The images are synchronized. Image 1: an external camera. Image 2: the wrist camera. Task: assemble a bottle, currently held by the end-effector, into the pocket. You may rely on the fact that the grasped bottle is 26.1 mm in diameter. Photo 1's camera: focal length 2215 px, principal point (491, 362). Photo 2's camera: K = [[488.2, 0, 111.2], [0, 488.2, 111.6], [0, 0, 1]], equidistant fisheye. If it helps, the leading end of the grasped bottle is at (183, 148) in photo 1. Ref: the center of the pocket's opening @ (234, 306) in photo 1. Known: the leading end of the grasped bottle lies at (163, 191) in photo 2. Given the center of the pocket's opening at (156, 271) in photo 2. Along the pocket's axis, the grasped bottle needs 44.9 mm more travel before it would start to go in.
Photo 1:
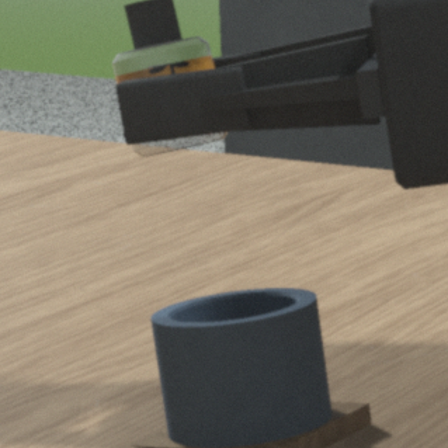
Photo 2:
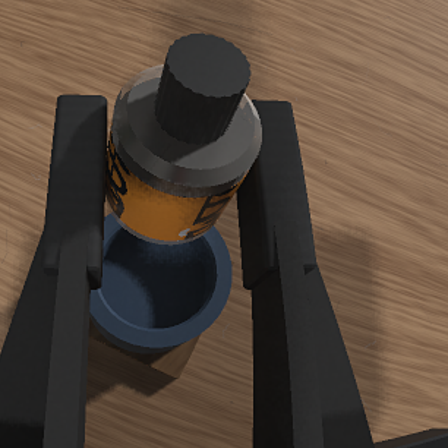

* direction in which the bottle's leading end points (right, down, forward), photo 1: [0.21, 0.97, 0.14]
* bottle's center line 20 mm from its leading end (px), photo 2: (182, 139)

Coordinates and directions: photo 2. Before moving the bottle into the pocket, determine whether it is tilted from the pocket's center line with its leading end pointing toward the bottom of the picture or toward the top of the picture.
down

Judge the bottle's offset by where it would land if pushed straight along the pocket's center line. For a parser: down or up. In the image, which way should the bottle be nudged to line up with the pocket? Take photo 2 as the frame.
down
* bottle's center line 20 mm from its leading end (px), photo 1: (165, 74)
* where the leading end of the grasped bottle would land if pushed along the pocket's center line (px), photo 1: (206, 311)

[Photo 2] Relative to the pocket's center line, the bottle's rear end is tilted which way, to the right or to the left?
right
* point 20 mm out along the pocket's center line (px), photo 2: (163, 253)
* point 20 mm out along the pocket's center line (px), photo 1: (223, 234)
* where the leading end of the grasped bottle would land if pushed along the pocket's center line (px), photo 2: (148, 247)
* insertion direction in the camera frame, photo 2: [0.00, 0.52, 0.85]

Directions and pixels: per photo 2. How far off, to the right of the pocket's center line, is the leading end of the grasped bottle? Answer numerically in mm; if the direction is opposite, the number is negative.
-2.2

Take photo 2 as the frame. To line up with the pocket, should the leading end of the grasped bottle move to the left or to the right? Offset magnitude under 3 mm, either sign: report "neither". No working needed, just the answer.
neither

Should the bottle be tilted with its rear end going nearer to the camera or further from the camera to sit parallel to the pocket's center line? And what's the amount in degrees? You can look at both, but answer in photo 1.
nearer, 6°

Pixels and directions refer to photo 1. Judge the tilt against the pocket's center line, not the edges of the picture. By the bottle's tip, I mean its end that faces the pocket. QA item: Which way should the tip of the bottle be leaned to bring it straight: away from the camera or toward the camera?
The tip should be leaned 6° away from the camera.
